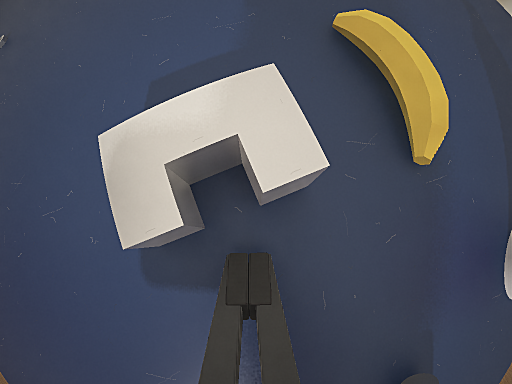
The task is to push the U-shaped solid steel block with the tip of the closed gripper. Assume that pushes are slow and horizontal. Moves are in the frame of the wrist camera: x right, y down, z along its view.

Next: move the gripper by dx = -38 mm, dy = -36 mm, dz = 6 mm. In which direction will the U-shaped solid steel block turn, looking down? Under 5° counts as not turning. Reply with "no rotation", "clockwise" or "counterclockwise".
clockwise
